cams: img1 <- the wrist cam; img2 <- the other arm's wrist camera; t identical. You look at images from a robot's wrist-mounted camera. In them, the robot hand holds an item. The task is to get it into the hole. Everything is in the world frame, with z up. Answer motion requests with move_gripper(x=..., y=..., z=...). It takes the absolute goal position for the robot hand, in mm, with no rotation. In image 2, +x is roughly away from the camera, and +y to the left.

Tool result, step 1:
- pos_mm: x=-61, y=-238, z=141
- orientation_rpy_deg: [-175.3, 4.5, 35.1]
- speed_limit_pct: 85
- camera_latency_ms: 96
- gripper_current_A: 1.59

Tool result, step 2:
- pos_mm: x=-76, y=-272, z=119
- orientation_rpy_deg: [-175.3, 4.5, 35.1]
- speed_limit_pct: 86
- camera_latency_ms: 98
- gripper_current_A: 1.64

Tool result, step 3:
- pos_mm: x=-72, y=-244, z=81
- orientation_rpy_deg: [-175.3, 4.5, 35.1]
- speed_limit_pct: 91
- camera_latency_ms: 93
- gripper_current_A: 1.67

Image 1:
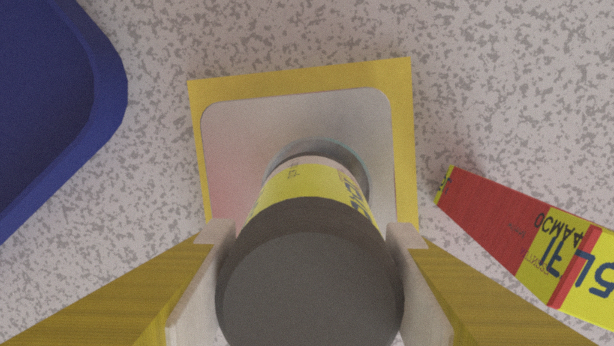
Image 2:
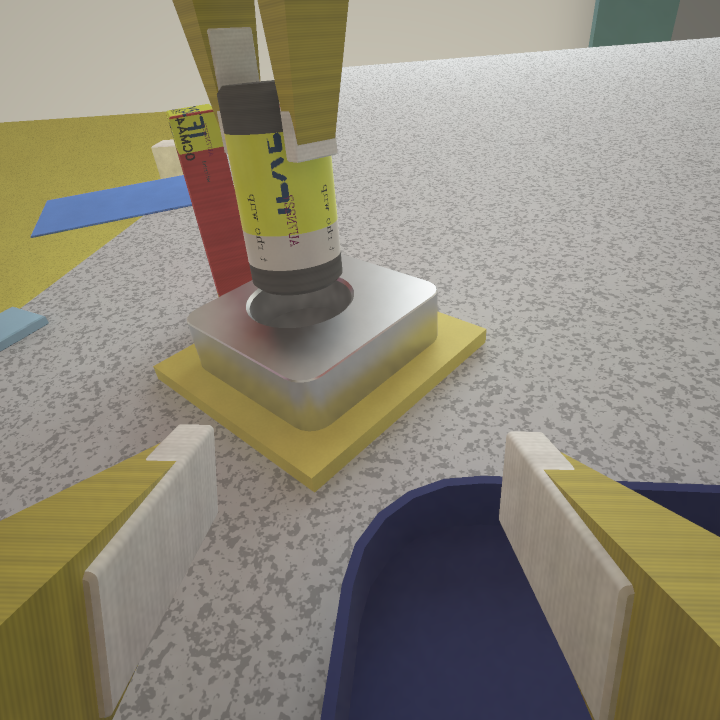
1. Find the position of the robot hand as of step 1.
x=-61, y=-238, z=141

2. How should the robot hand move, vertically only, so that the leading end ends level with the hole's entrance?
move_gripper(x=-72, y=-244, z=73)
